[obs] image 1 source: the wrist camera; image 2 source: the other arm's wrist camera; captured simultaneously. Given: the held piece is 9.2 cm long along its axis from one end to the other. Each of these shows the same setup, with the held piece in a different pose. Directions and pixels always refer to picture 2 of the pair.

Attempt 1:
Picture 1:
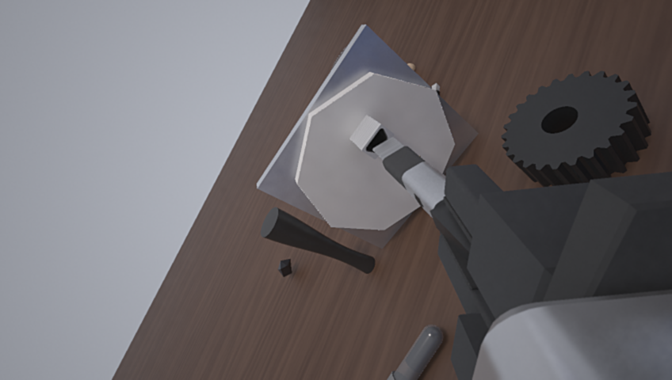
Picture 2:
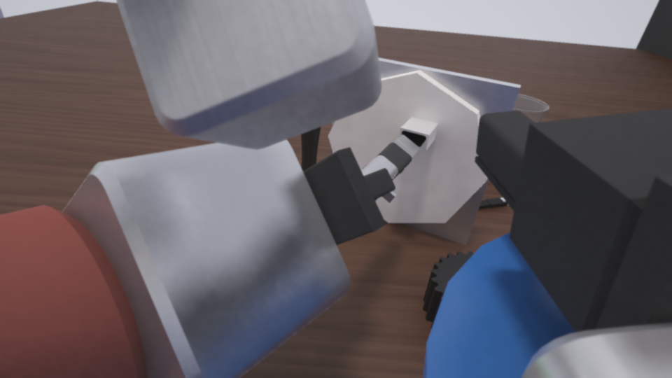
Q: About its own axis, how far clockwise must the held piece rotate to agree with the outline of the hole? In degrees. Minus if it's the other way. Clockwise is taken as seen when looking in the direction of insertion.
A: -25
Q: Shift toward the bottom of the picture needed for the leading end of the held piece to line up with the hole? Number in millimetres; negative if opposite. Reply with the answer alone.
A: 0
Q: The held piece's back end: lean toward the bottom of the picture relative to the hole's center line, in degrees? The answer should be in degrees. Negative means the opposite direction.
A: 0
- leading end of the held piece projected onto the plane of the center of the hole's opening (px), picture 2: [413, 139]

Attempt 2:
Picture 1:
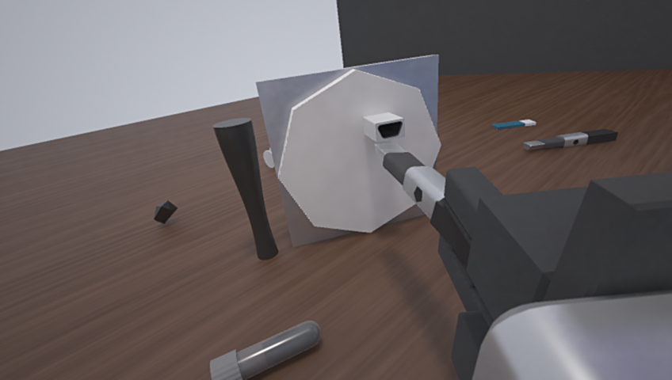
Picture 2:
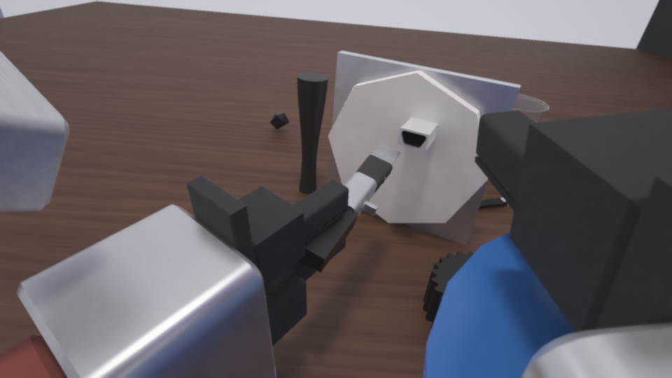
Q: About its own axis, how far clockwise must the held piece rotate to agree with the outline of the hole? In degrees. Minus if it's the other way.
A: -11
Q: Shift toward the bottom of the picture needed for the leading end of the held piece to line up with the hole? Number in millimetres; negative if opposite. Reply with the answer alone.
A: -5
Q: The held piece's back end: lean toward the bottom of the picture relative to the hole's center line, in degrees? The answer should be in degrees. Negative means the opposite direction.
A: 6
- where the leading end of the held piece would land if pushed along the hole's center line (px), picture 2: [396, 144]

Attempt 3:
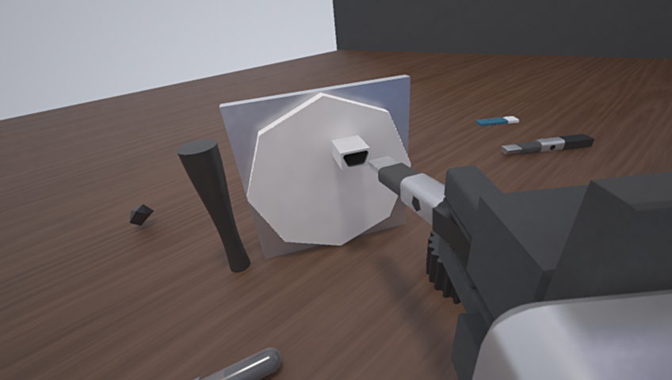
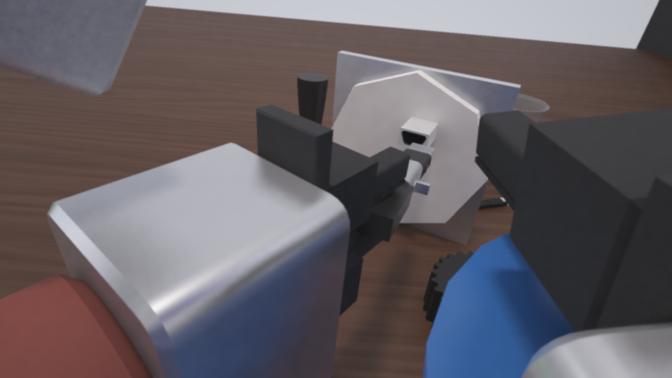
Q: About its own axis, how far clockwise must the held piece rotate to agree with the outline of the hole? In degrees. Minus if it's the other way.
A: 0
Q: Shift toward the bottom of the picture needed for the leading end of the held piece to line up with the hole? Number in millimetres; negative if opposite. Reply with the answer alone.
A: 0
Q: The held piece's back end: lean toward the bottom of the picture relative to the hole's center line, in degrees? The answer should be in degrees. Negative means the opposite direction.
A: -6
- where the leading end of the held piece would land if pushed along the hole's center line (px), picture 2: [427, 143]

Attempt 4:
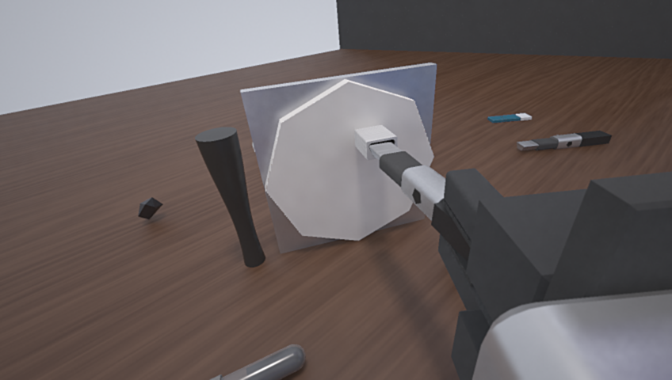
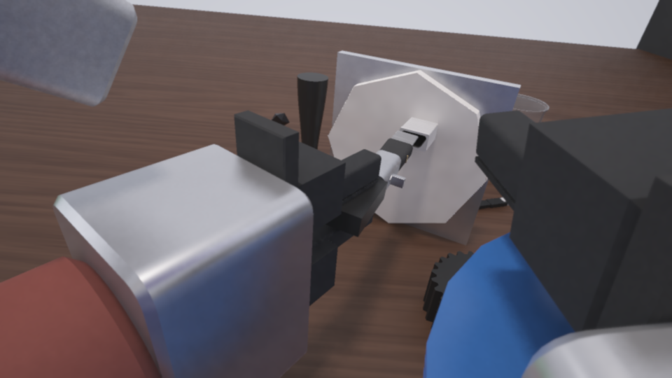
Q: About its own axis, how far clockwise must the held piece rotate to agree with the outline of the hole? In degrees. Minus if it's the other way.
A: -3
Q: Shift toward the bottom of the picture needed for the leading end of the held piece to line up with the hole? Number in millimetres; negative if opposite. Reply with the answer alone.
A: 2
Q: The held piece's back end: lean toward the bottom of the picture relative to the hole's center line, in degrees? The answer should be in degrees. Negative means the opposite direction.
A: 0
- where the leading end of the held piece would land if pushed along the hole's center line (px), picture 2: [408, 135]
